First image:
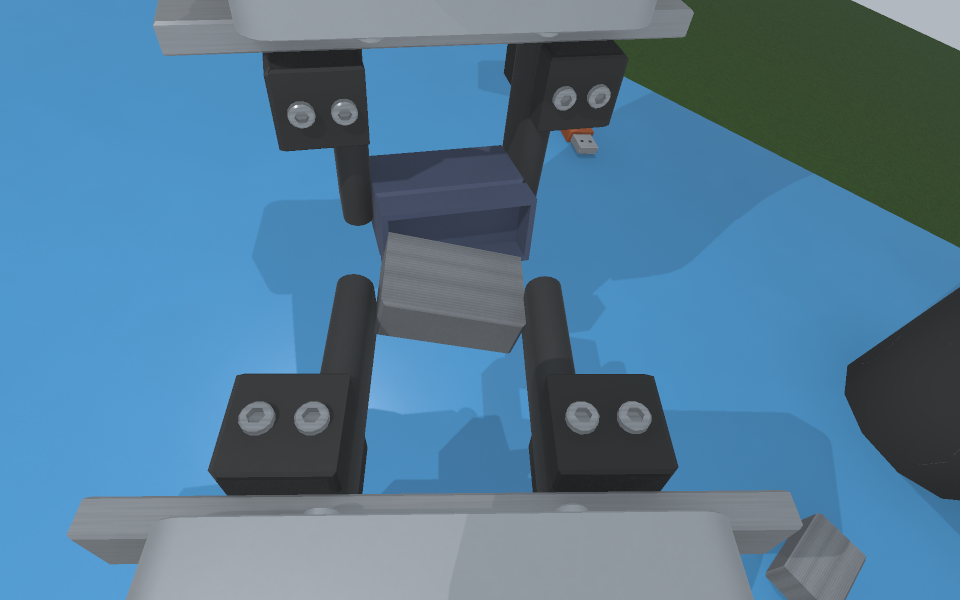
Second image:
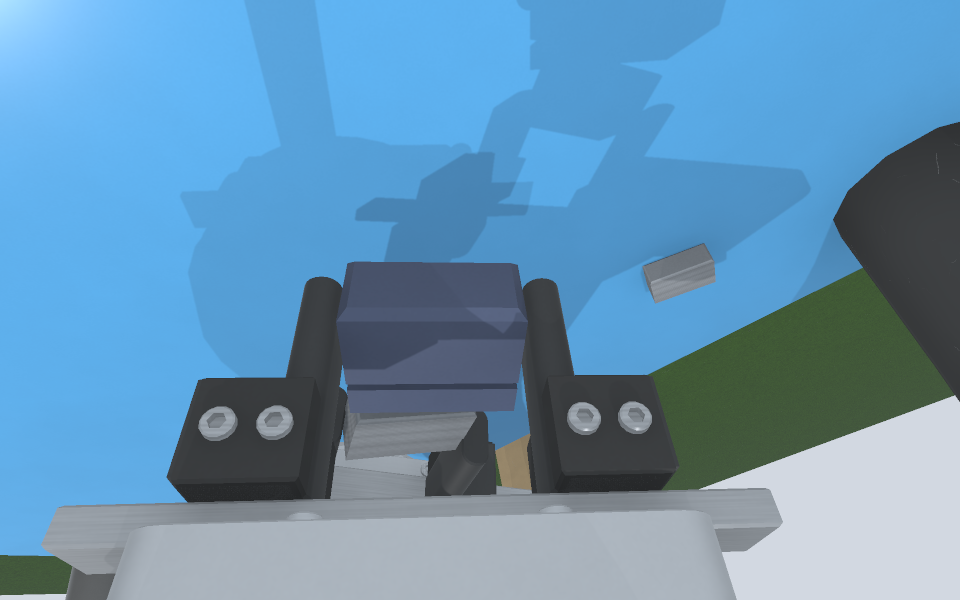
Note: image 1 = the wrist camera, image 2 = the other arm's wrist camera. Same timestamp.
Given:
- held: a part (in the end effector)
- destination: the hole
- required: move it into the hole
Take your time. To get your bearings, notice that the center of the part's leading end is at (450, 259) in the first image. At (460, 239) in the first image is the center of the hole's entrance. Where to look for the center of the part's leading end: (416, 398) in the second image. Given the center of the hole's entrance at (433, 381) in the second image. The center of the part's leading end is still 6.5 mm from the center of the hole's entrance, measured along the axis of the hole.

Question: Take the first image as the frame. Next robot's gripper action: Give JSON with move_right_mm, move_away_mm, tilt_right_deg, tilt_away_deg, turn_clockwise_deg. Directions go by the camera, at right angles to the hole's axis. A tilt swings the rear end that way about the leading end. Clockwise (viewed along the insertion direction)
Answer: {"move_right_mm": 3.9, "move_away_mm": 1.2, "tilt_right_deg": 16, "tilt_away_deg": -3, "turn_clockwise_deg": -12}

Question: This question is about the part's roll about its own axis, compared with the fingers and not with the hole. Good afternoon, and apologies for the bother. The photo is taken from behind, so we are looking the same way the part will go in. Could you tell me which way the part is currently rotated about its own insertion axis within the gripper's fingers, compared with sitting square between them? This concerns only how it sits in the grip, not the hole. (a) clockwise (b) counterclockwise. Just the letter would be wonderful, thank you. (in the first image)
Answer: a

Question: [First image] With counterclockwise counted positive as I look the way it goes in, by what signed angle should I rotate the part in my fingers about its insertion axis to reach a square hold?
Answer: 13.6°

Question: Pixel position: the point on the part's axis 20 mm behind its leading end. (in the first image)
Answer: (449, 330)

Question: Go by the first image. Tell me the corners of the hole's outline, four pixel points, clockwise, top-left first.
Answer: (387, 221), (530, 205), (524, 256), (391, 274)

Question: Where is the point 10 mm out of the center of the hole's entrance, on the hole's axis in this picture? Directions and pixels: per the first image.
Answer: (472, 266)

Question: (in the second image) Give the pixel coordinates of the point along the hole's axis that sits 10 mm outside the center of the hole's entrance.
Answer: (433, 407)

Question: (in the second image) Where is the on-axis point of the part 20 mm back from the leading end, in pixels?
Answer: (399, 436)

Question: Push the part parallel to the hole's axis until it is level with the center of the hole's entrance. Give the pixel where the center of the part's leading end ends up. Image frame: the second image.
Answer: (415, 380)

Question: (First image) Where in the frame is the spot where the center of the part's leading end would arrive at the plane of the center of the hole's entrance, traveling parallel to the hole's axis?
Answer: (443, 242)
